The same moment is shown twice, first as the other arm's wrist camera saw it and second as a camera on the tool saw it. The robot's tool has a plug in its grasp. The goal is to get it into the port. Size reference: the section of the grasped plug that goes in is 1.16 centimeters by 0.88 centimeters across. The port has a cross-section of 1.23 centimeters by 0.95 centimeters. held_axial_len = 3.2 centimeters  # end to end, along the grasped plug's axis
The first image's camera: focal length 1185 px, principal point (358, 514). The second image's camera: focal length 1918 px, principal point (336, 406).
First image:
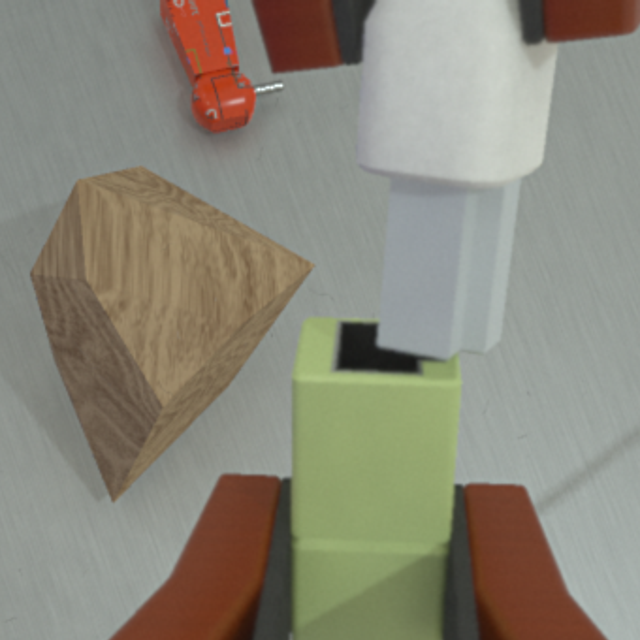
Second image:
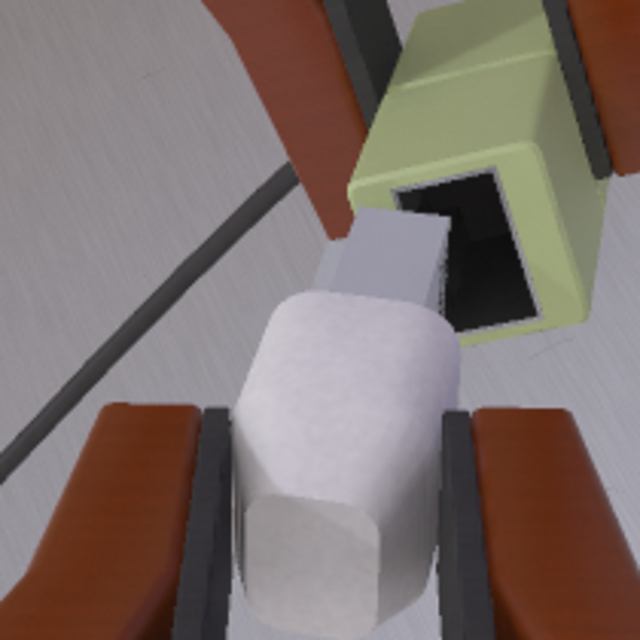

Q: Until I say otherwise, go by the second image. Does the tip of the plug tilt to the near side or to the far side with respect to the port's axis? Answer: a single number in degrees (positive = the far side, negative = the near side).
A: -5
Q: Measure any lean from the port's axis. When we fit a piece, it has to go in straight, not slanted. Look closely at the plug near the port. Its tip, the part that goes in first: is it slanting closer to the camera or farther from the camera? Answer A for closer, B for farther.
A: A
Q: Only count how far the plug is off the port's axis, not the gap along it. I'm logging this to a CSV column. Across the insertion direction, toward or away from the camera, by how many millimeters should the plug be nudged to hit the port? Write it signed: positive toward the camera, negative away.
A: 2.7
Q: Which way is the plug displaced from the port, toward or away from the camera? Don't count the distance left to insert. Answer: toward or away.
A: away
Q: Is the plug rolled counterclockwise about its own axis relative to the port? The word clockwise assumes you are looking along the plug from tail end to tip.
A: No
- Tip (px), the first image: (434, 338)
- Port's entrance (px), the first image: (377, 346)
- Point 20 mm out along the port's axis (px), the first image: (386, 119)
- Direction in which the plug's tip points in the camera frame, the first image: [-0.07, 0.90, 0.42]
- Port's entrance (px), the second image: (468, 255)
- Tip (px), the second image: (401, 276)
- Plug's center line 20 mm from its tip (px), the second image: (349, 444)
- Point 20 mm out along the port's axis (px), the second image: (429, 402)
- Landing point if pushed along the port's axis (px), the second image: (403, 269)
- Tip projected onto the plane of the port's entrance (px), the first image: (433, 348)
